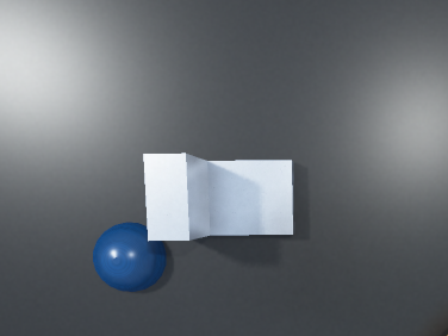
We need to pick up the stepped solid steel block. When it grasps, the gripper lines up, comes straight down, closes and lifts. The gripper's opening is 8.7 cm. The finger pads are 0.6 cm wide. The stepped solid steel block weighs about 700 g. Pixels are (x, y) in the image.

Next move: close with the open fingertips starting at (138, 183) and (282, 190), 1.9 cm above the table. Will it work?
Yes
